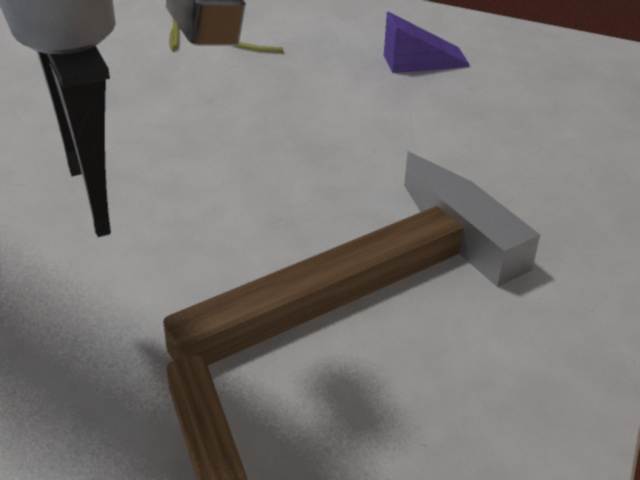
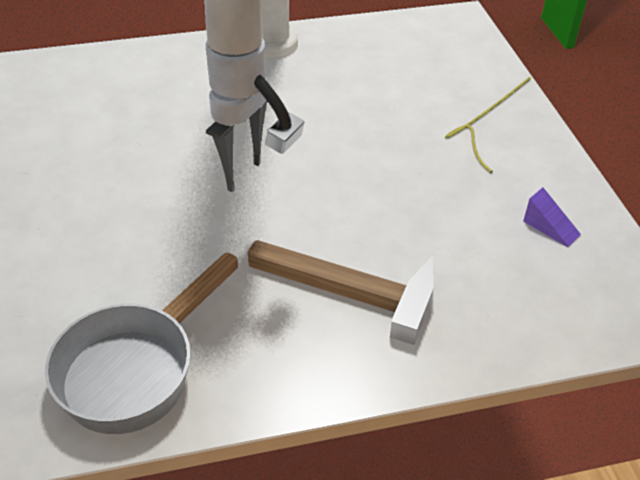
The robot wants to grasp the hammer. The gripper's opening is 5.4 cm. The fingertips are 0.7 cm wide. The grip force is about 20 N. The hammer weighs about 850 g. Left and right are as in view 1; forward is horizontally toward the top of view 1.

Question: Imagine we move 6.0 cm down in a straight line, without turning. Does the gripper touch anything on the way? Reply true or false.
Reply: false
